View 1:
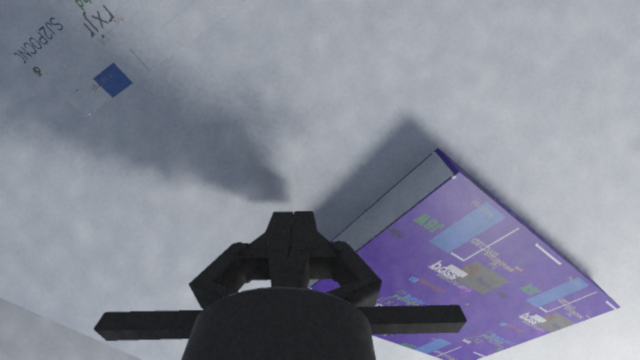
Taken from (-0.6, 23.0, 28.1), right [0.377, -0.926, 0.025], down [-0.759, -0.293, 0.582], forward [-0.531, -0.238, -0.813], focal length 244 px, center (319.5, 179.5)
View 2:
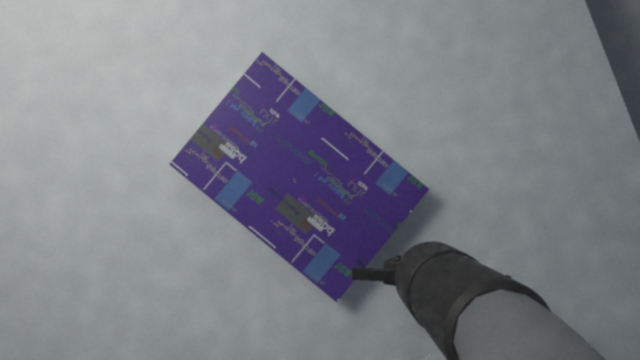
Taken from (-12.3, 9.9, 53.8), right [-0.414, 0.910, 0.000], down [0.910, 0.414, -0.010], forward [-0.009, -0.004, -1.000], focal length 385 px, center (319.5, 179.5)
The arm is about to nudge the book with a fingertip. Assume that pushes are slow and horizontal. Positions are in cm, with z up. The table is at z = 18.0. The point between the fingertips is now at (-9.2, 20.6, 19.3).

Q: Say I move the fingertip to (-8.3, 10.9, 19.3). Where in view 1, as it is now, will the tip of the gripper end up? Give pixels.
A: (458, 254)

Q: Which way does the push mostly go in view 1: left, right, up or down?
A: right

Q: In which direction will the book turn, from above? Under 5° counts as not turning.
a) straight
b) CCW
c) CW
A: c
